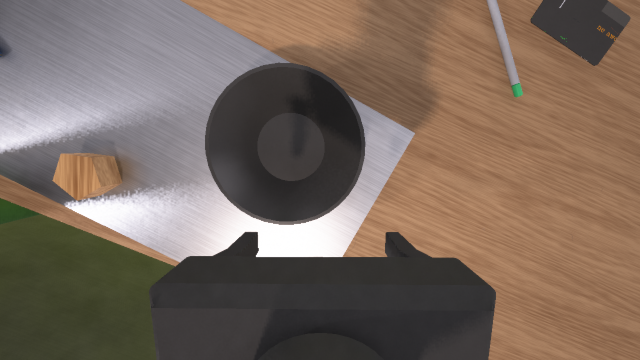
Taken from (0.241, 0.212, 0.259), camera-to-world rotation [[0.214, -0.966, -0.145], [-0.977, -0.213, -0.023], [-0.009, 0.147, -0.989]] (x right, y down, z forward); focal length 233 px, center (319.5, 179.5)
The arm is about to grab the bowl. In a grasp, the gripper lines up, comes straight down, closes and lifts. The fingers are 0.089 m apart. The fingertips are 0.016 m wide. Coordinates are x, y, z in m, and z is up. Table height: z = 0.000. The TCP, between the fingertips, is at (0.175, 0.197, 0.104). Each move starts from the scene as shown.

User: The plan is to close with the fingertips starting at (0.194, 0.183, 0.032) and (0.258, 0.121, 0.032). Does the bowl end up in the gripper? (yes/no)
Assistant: no

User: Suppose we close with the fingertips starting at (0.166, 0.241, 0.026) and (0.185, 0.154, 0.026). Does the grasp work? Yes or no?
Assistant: No

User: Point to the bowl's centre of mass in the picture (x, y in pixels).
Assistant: (288, 147)

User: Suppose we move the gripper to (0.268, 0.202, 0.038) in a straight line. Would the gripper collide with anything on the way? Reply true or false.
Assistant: false

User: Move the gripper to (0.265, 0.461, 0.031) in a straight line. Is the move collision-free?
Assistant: Yes.
